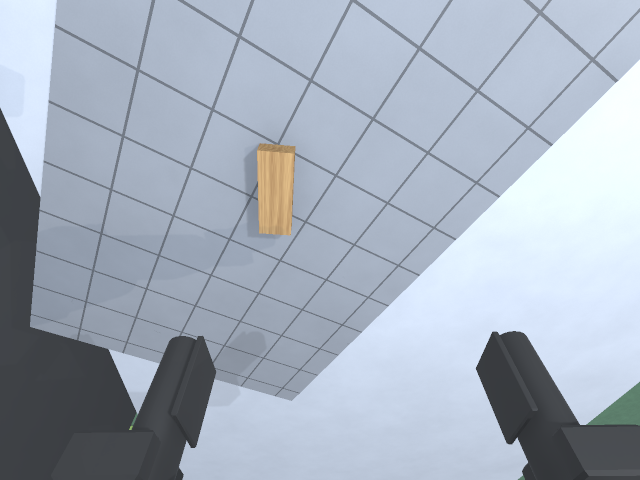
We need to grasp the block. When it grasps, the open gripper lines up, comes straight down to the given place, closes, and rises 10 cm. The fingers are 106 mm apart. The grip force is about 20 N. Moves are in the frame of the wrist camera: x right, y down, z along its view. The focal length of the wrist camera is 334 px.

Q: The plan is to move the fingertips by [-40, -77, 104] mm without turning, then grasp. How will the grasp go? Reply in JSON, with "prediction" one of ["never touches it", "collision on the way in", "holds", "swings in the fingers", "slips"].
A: {"prediction": "holds"}

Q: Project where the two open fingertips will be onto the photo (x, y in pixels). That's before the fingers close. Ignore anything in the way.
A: [202, 193] and [352, 191]

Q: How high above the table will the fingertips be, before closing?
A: 5 mm

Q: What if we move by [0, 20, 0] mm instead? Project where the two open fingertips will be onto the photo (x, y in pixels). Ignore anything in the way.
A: [210, 405] and [482, 402]

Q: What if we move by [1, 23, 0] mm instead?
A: [213, 412] and [486, 409]

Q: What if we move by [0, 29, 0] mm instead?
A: [210, 429] and [482, 426]

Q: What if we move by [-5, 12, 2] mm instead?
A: [200, 383] and [469, 379]

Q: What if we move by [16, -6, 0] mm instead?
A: [251, 338] and [524, 334]

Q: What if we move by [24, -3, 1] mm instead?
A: [272, 346] and [544, 342]

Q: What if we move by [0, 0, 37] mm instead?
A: [234, 329] and [446, 325]
